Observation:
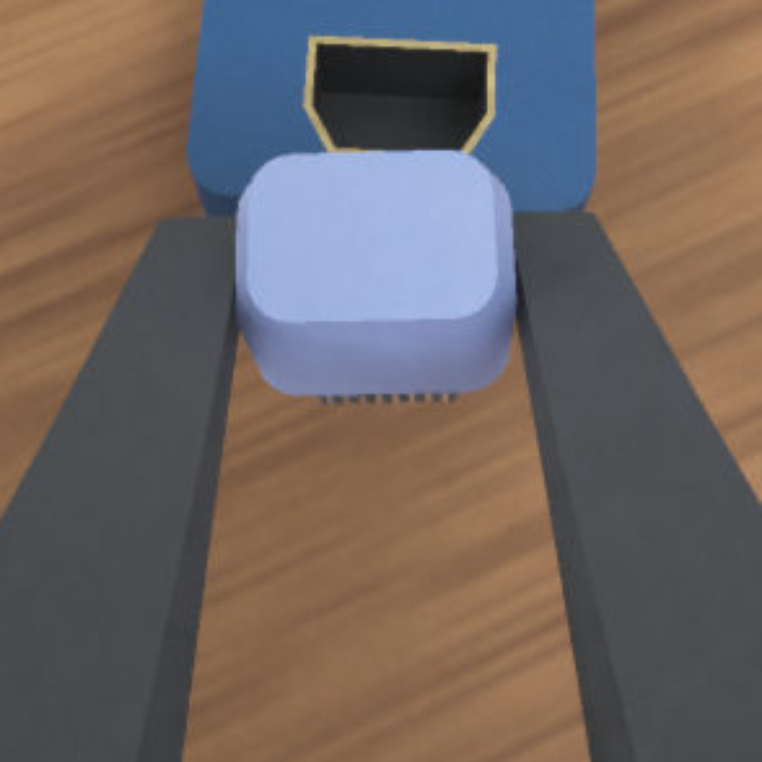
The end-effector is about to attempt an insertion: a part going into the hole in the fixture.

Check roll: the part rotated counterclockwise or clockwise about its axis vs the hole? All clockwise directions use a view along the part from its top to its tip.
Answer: counterclockwise
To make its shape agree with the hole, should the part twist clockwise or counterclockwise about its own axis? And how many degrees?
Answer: clockwise, 4 degrees
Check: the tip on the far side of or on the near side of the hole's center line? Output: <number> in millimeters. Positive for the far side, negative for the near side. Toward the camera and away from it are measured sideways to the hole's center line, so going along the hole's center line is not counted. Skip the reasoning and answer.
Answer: -23.4
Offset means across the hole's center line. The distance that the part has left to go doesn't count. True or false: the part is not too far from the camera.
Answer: True
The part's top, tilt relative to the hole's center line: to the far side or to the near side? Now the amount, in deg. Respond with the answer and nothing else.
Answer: 0 degrees
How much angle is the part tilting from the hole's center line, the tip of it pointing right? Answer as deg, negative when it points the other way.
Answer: +2
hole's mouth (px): (399, 98)
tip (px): (387, 343)
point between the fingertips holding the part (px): (376, 236)
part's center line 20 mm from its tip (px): (378, 285)
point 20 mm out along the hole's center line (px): (401, 15)
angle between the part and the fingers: 41 degrees
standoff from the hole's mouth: 1.5 mm
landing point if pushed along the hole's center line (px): (387, 347)
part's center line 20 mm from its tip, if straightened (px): (387, 286)
